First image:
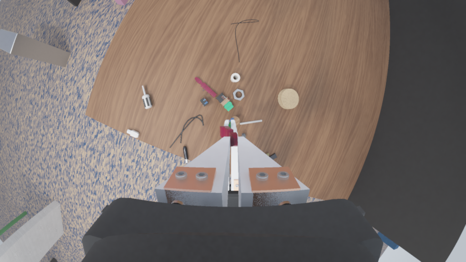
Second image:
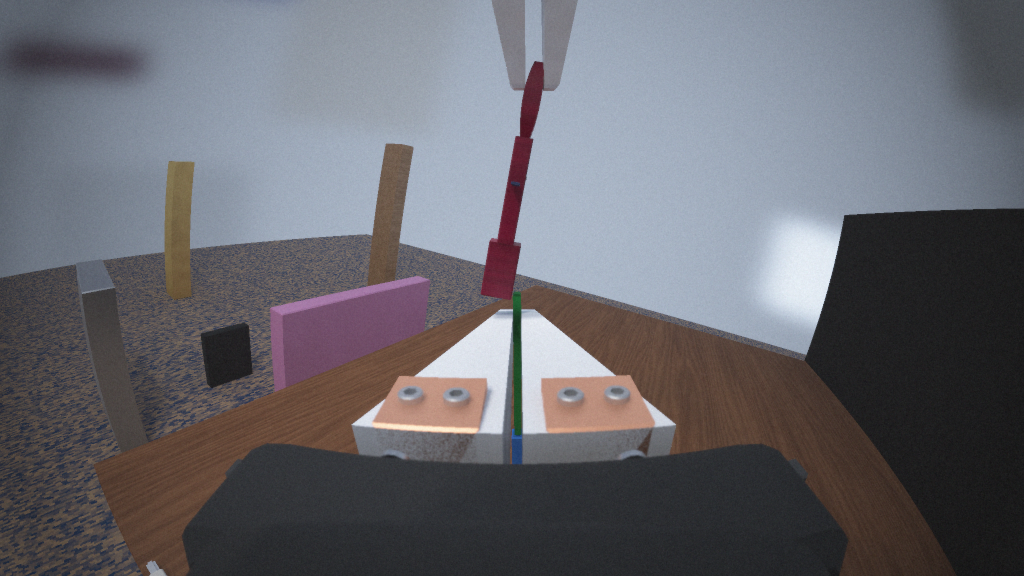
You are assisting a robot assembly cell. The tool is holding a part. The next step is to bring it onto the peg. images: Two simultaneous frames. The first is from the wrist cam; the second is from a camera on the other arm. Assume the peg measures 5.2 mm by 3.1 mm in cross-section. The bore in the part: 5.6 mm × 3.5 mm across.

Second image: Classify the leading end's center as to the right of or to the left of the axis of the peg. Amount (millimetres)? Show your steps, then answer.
Leading end at (496, 293), peg at (516, 292)
Gap along the axis ≈ 1.2 mm
Pushed straight on, it lands at (496, 296)
Its miss has a component of 20.3 px to the left
Scale that way ≈ 2.75 px/mm
Offset = 20.3 / 2.75 = 7.4 mm
So: Left, 7.4 mm
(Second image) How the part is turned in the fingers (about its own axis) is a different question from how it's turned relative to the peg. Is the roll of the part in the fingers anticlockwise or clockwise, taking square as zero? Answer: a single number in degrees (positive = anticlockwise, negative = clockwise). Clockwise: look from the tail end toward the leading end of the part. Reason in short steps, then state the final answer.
Across its leading end, its midline runs from (481, 290) to (511, 296)
Square in the fingers, that would run from (481, 290) to (511, 296)
So it's rolled about 0°
So: 0
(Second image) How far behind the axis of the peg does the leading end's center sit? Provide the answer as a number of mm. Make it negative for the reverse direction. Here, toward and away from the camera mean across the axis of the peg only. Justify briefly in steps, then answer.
Leading end at (496, 293), peg at (516, 292)
Gap along the axis ≈ 1.2 mm
Pushed straight on, it lands at (496, 296)
Its miss has a component of 3.6 px toward the viewer
Scale that way ≈ 0.66 px/mm
Offset = 3.6 / 0.66 = 5.5 mm
So: -5.5
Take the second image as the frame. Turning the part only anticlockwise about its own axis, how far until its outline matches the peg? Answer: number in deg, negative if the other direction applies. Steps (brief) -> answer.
Across its leading end, its midline runs from (481, 290) to (511, 296)
Matched to the peg, that would run from (481, 290) to (511, 296)
So it's rolled about 0°
So: 0
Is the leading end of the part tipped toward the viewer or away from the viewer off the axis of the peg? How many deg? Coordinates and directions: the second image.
Toward, 1 degree
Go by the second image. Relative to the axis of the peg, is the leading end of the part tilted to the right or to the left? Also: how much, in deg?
Left, 11 degrees
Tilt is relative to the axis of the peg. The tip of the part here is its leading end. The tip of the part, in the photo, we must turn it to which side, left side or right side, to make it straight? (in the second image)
right
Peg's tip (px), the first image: (229, 126)
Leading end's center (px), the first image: (224, 130)
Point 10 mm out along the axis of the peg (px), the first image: (229, 127)
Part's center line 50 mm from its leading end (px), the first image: (229, 136)
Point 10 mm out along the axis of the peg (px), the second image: (516, 266)
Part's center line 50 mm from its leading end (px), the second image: (521, 153)
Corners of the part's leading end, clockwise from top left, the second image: (483, 287), (511, 292), (511, 300), (480, 294)
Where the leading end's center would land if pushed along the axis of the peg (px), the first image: (224, 130)
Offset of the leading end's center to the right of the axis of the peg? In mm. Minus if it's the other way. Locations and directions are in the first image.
-7.2
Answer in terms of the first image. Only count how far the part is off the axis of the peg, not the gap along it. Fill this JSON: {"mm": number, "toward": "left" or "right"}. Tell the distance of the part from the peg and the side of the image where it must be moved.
{"mm": 7.2, "toward": "right"}
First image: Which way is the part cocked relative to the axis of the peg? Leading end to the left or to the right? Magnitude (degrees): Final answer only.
Left, 11 degrees
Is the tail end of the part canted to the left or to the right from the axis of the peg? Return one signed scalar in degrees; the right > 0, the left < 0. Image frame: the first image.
11
